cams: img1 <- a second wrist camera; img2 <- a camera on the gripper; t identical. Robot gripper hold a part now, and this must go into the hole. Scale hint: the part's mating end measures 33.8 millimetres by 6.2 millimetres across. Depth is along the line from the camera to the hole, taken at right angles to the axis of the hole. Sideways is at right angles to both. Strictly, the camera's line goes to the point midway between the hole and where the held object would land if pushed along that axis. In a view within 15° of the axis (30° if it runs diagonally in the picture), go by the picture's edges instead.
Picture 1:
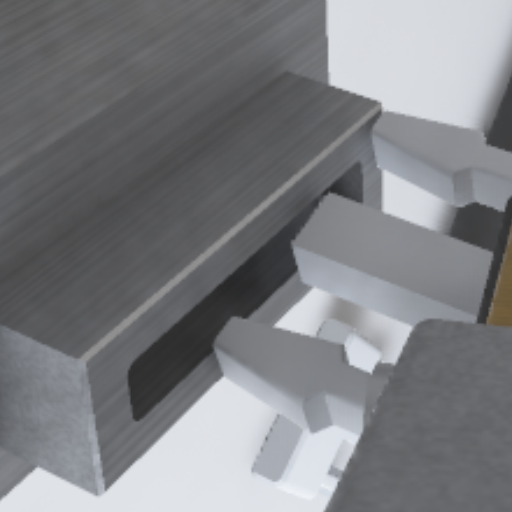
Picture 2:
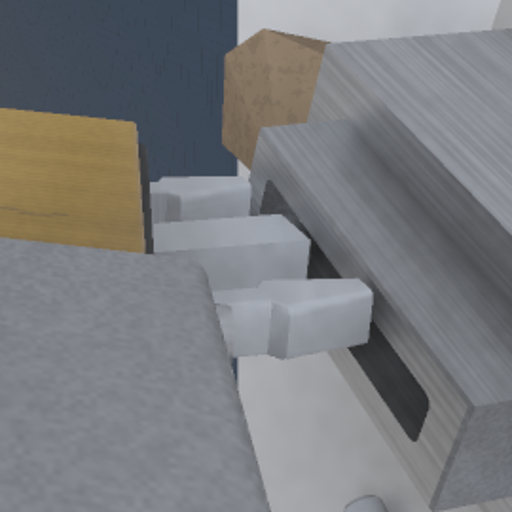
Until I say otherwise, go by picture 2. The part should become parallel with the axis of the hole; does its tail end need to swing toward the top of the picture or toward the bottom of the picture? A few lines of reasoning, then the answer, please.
Leading end at x=296, y=250
10 mm back along its center line: x=219, y=257
If it were straight, that would be at x=219, y=260
The difference has a component of 3.7 px toward the top of the picture
At about 9.03 px/mm, that's 3.7 / 9.03 = 0.4 mm
Its tail end leans asin(0.4 / 10) = 2° that way, so its leading end points toward the bottom of the picture
Answer: down
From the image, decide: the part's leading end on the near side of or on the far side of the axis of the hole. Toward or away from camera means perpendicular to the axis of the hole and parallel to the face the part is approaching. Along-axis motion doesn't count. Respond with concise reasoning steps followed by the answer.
Picture 2: leading end at x=296, y=250, hole at x=333, y=296
Picture 1: leading end at x=311, y=235, hole at x=259, y=278
Let g be the gap along the axis, d the offset away from picture 2's camera, and s the offset downward in picture 2
s ≈ -5.5 mm
In picture 2 it looks 2.9 mm out along the axis: 0.87 g + 0.49 d + 0.01 s = 2.9
In picture 1 it looks -5.5 mm across the axis (down is positive): -1.0 d + 0.09 s = -5.5
Solving: g = 0.6 mm, d = 5.0 mm
Answer: far side
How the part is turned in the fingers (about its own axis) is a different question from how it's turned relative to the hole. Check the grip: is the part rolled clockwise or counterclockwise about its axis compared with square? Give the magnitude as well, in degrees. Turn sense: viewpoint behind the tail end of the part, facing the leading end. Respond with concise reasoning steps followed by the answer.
Across its leading end, its midline runs from x=294, y=274 to x=298, y=226
Square in the fingers, that would run from x=290, y=270 to x=302, y=230
So it's rolled about 16° counterclockwise
Answer: counterclockwise, 16 degrees
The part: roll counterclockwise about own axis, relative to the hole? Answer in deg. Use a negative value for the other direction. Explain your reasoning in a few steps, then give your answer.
Across its leading end, its midline runs from x=294, y=274 to x=298, y=226
Matched to the hole, that would run from x=290, y=270 to x=302, y=230
So it's rolled about 16° counterclockwise
Answer: 16
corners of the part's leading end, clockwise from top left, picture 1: x=386, y=107, x=393, y=146, x=226, y=380, x=211, y=343
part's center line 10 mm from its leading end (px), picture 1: x=399, y=269
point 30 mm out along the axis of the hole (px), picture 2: x=81, y=332
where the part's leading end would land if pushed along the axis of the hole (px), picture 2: x=300, y=250
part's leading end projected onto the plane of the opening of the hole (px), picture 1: x=307, y=233
